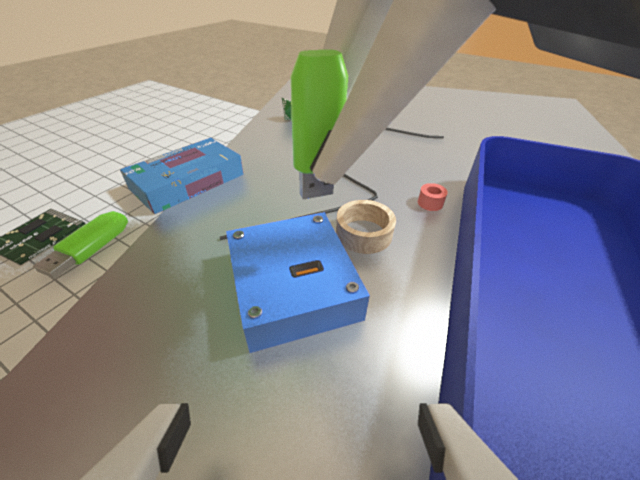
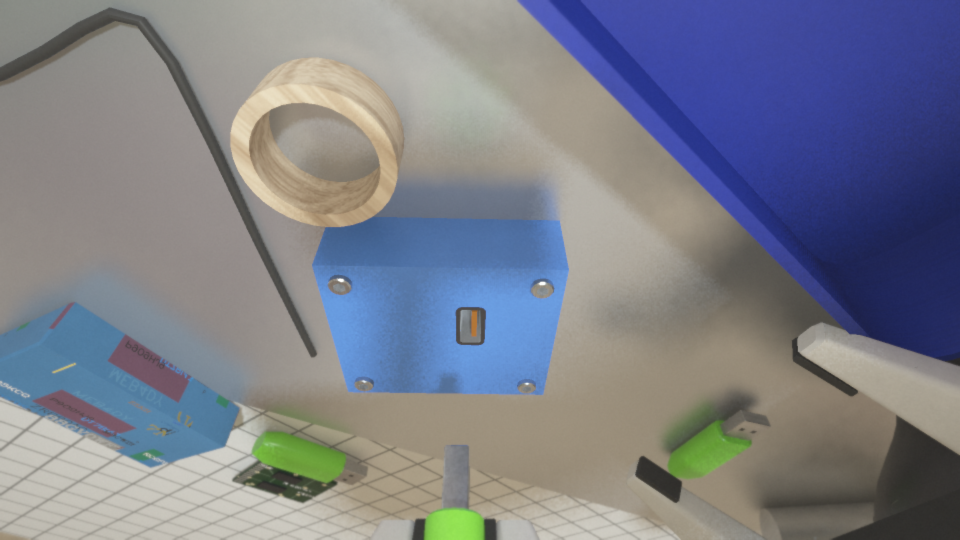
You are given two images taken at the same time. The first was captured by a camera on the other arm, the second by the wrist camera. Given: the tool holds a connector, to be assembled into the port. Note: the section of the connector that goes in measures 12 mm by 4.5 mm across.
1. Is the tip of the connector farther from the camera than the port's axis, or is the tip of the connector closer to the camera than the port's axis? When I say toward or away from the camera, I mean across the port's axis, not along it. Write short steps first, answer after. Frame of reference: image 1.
Image 1: tip at (316, 194), port at (306, 268)
Image 2: tip at (457, 459), port at (470, 326)
Let g be the gap along the axis, d the offset away from image 1's camera, and s the offset to the right in image 1
s ≈ 4.2 mm
In image 1 it looks 27.5 mm out along the axis: 0.67 g + 0.74 d - 0.02 s = 27.5
In image 2 it looks 25.5 mm out along the axis: 0.77 g - 0.18 d - 0.61 s = 25.5
Solving: g = 37.3 mm, d = 3.5 mm
=> farther
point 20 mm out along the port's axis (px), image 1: (305, 234)
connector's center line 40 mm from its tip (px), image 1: (319, 78)
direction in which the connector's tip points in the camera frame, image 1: [-0.03, 0.74, 0.67]
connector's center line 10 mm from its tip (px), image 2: (456, 514)
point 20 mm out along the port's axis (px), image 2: (469, 395)
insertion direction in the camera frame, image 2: [0.00, -0.69, 0.72]
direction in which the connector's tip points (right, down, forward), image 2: [0.00, -0.68, 0.73]
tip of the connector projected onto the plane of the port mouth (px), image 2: (462, 313)
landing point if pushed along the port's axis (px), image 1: (315, 263)
